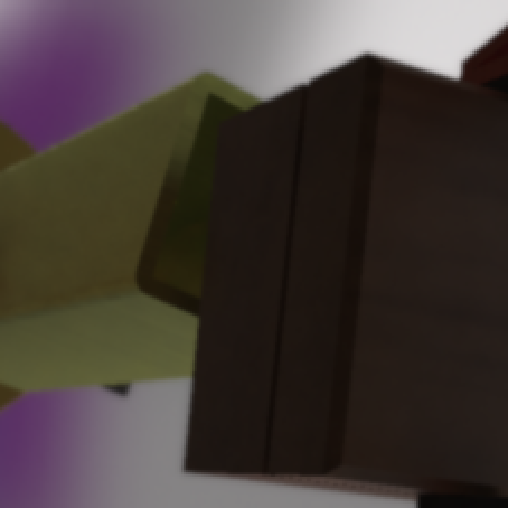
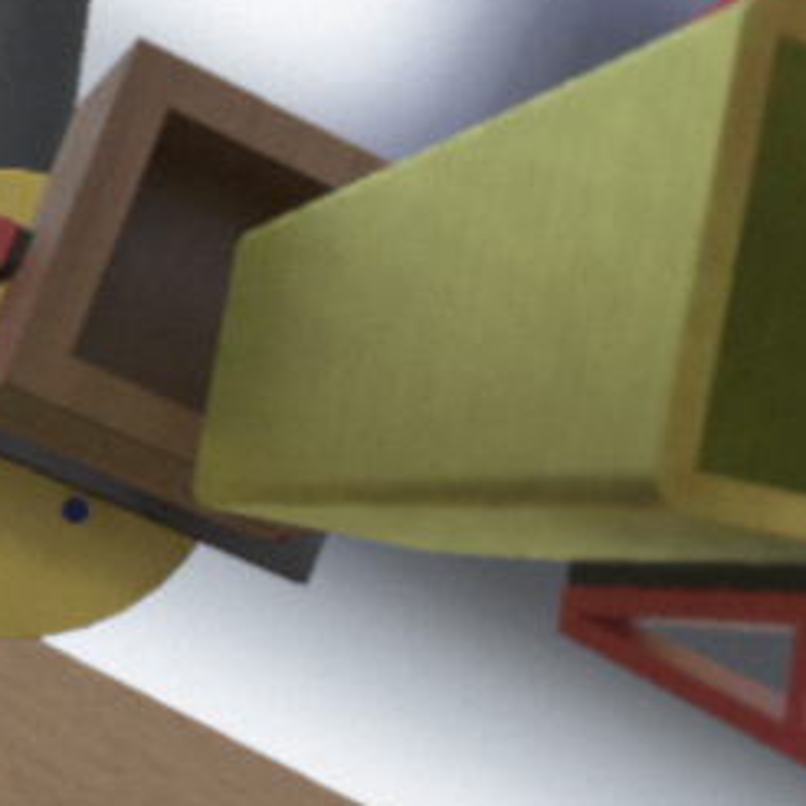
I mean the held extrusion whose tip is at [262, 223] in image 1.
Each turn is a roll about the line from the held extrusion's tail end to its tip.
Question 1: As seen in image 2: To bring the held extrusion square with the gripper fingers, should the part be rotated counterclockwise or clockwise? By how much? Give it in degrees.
counterclockwise, 3°
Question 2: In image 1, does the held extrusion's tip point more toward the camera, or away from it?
toward
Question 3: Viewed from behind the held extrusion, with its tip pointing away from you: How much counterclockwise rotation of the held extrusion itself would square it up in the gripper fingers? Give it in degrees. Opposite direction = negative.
3
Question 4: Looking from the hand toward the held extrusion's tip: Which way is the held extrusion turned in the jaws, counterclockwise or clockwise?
clockwise
